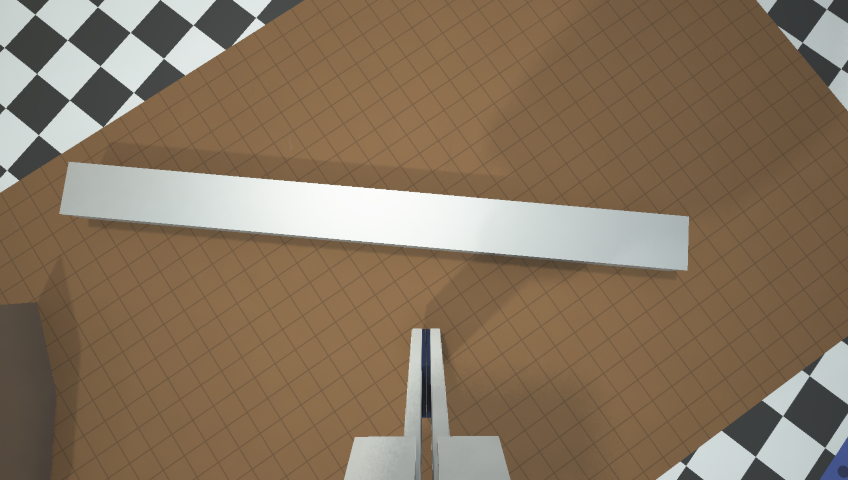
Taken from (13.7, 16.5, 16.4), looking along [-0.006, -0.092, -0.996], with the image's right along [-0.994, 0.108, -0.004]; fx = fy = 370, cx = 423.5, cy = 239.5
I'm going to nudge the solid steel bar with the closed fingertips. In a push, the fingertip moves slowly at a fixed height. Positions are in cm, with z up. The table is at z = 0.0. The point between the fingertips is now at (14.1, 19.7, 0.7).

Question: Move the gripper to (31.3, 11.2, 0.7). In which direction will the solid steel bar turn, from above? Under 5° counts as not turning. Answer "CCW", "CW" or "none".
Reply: none

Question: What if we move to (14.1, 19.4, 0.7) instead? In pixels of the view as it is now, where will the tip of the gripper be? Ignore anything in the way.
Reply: (425, 343)
